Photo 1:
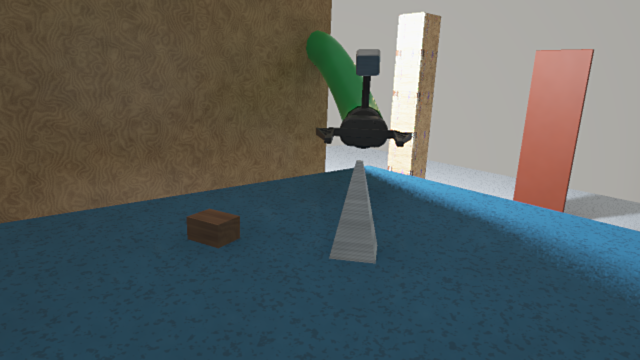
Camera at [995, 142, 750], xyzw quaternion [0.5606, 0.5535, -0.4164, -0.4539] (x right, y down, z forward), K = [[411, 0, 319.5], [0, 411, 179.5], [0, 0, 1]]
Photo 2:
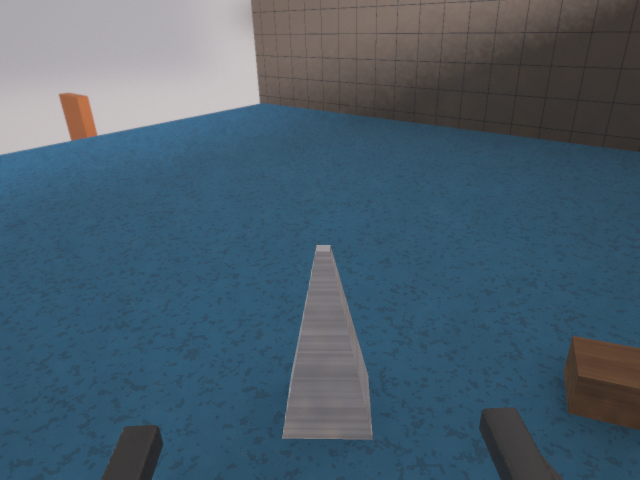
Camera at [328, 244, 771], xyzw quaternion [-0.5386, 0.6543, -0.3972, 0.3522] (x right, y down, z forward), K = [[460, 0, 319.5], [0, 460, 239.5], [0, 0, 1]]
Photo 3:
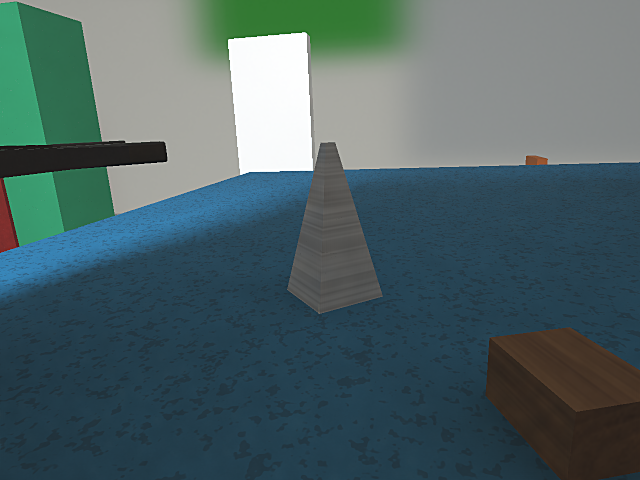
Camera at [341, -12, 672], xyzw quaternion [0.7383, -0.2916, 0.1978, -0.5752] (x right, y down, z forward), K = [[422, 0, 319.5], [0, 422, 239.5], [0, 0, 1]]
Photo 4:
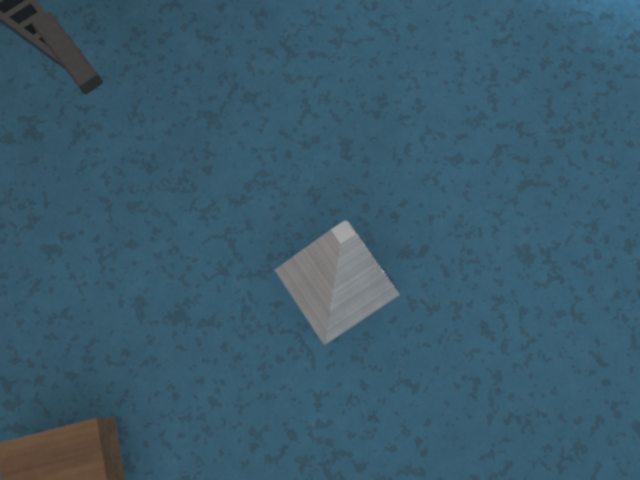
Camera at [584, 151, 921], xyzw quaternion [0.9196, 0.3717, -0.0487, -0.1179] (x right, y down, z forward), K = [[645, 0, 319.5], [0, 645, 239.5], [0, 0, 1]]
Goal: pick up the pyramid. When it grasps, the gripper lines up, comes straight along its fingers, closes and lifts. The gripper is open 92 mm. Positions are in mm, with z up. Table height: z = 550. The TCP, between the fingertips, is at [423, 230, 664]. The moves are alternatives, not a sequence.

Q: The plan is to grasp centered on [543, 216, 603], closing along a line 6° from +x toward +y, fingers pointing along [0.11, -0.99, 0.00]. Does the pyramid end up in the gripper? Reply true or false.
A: true

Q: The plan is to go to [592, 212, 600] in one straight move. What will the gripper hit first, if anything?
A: Nothing

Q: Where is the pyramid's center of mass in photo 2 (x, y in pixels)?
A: [327, 365]

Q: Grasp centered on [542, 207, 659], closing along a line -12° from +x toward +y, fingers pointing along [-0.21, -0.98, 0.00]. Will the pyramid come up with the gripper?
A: Yes.

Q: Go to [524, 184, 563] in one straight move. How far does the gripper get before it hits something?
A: About 116 mm

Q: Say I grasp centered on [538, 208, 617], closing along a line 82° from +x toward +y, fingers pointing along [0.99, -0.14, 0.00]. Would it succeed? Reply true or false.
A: true
